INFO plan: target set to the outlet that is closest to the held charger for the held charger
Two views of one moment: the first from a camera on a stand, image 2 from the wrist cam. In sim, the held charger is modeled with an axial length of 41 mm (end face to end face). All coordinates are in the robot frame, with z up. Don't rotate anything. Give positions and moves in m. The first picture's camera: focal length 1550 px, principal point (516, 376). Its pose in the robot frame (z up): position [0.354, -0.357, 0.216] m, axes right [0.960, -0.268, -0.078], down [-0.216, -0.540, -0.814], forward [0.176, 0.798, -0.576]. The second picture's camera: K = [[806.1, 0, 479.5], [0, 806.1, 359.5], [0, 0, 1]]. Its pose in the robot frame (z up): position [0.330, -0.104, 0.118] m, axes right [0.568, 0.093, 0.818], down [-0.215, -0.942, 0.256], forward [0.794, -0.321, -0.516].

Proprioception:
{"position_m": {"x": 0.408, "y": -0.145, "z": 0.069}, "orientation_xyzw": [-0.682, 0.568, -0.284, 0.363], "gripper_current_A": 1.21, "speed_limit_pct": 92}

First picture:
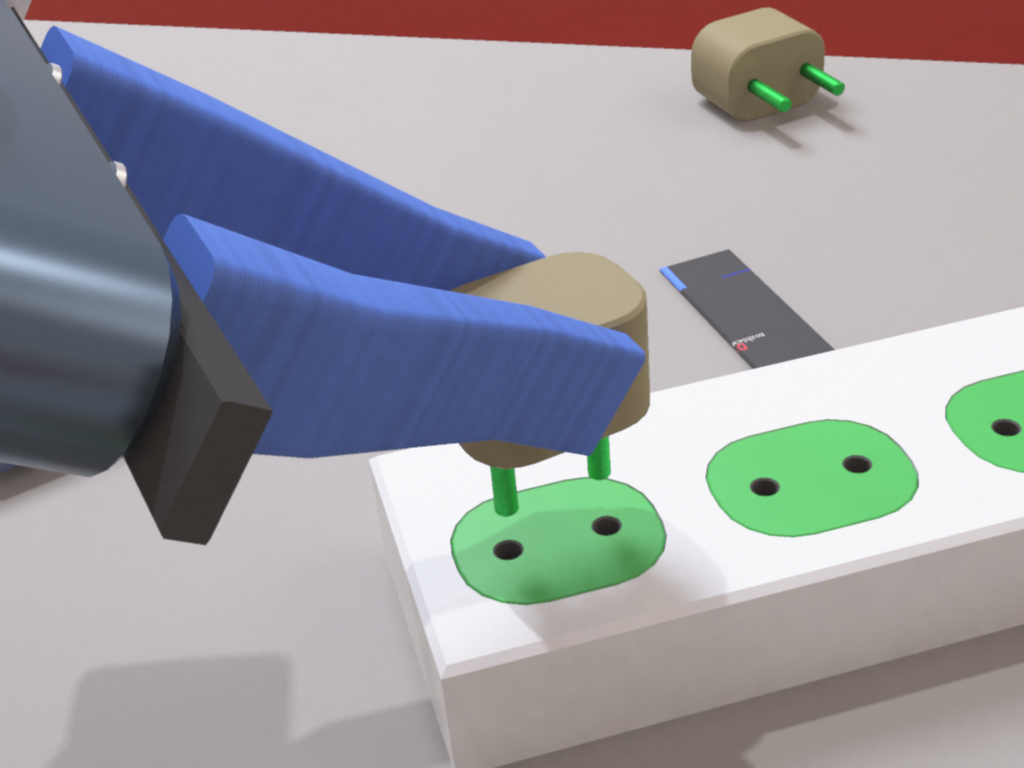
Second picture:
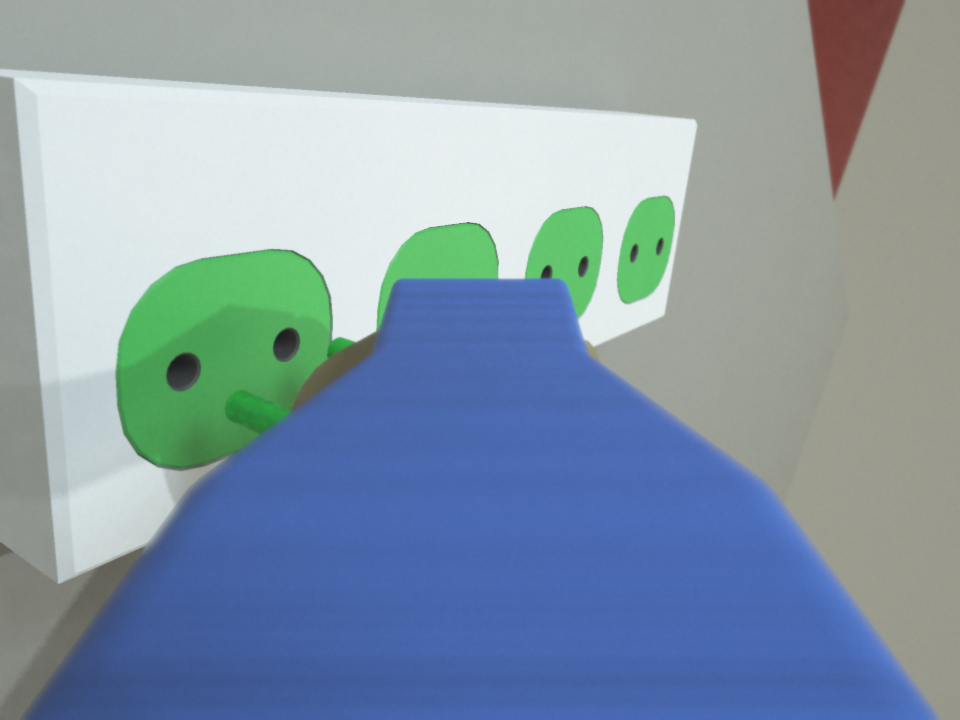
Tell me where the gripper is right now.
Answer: {"x": 0.408, "y": -0.145, "z": 0.069}
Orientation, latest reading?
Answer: [-0.682, 0.568, -0.284, 0.363]
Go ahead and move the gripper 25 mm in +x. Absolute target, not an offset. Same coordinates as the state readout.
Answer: {"x": 0.433, "y": -0.145, "z": 0.069}
